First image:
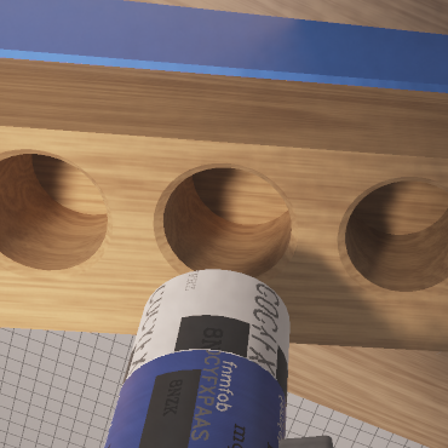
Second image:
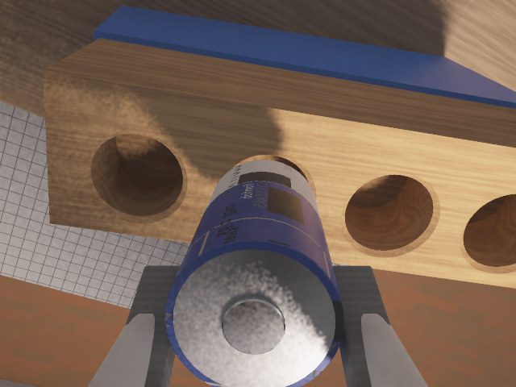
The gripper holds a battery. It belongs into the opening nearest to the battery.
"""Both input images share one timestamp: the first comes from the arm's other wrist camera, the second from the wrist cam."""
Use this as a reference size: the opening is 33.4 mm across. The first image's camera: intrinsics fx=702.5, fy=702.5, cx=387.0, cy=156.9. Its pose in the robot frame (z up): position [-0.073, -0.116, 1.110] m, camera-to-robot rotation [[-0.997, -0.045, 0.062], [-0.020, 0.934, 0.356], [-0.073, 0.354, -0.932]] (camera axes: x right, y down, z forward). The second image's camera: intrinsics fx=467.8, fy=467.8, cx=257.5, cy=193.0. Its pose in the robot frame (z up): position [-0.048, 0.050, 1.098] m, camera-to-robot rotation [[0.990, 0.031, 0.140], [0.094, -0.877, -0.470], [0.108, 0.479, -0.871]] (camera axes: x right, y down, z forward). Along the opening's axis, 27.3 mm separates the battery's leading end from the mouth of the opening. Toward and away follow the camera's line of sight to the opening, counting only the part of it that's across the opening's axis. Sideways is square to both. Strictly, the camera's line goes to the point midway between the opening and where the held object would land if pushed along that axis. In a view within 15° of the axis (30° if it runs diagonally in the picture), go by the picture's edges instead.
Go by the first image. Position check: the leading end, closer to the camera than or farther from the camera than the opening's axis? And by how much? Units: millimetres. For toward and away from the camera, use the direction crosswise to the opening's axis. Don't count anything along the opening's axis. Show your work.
The first image: leading end at (217,323), opening at (226,229)
The second image: leading end at (263,211), opening at (265,198)
Let g be the gap along the axis, d the offset away from the first image's camera, and s the offset to the right in the first image
s ≈ 5.5 mm
In the first image it looks 20.7 mm out along the axis: 0.49 g + 0.87 d - 0.03 s = 20.7
In the second image it looks 4.0 mm out along the axis: 0.48 g - 0.78 d - 0.41 s = 4.0
Solving: g = 27.2 mm, d = 8.7 mm
Final answer: 8.7 mm farther

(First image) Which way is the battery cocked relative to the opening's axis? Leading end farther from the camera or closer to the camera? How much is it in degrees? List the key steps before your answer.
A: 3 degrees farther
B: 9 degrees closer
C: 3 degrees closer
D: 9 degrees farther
If it were straight, the battery would be seen about 36° from end-on
It's seen about 45° from end-on
Its rear end leans 45 - 36 = 9° farther from the camera, so its leading end points closer to the camera
Final answer: B
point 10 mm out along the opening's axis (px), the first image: (219,248)
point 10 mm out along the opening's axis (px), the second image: (266,212)
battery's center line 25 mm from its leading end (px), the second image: (260,244)
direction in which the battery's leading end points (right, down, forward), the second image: [0.04, -0.30, 0.95]
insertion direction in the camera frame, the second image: [0.00, -0.47, 0.89]
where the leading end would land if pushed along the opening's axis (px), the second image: (262,173)
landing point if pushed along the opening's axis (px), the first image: (236,263)

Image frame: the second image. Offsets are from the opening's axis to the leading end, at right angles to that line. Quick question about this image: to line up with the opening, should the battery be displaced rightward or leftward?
It should be displaced rightward.

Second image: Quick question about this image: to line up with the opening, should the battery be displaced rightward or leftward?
It should be displaced rightward.
